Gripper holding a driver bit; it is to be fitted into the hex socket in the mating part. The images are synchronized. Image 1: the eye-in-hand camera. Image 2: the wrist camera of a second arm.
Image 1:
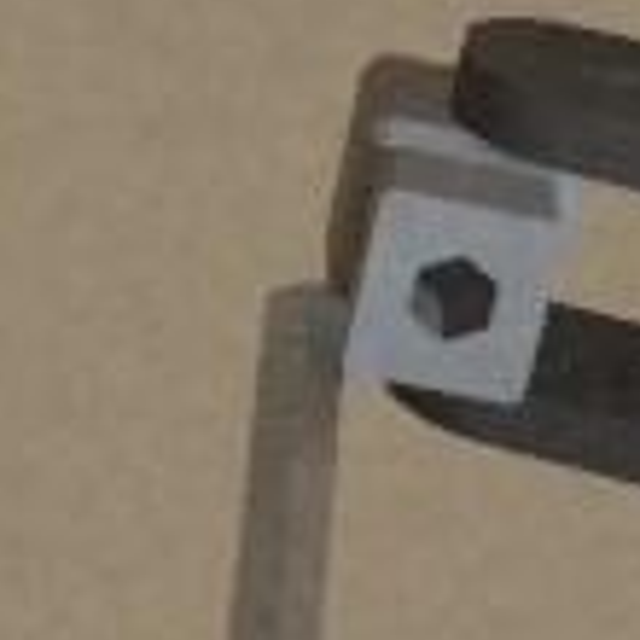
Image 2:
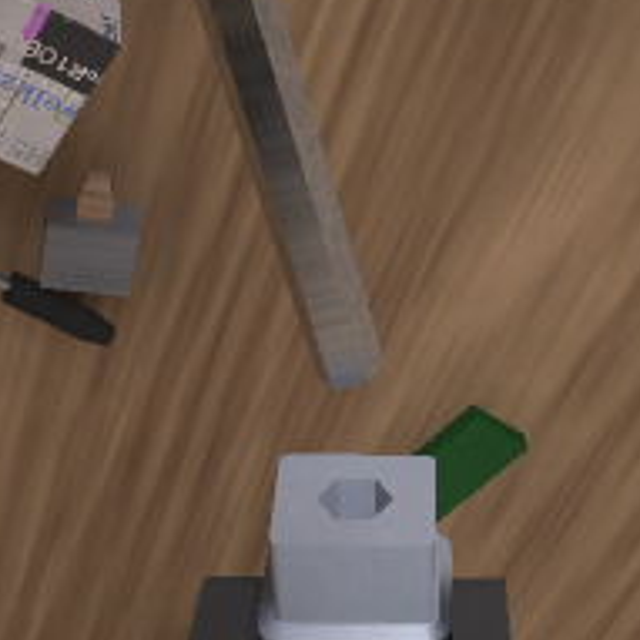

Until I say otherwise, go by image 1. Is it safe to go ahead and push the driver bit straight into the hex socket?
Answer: Not yet. Tilt the driver bit's back end 2° to the right and 13° toward the viewer, pivoting on its leading end. Move the driver bit 9.9 mm to the right and 1.7 mm away from the viewer. Then slide it straight in.

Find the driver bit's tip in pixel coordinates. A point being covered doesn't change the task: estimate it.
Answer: (304, 313)

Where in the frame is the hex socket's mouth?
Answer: (453, 299)

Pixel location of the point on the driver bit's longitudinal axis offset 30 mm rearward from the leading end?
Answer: (275, 625)

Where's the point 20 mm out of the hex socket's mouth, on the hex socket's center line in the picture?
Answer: (461, 429)

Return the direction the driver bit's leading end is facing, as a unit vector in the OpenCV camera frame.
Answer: [0.04, -0.72, 0.70]

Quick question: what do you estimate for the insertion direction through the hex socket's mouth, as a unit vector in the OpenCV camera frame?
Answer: [-0.01, -0.54, 0.84]

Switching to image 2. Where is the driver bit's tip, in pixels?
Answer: (352, 373)

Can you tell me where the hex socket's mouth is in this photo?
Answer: (354, 498)

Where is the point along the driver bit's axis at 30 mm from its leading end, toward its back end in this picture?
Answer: (251, 46)

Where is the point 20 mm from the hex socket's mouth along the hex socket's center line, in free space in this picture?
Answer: (348, 290)

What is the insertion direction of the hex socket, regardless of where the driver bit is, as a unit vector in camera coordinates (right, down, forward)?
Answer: [-0.01, 0.78, 0.63]

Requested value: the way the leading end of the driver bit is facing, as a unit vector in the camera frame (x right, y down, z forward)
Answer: [0.22, 0.76, 0.62]

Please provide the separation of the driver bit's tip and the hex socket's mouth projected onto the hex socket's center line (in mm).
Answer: 6.1 mm

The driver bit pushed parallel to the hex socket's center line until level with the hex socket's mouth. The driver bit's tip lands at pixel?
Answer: (353, 430)

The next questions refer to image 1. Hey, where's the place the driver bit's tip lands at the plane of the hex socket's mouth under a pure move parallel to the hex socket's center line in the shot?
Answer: (306, 277)

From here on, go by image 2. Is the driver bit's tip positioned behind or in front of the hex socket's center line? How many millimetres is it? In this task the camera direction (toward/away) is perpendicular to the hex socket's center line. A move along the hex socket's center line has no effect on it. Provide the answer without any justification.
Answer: Behind, 10.1 mm

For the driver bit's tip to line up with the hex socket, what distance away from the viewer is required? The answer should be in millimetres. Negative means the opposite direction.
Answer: -10.1
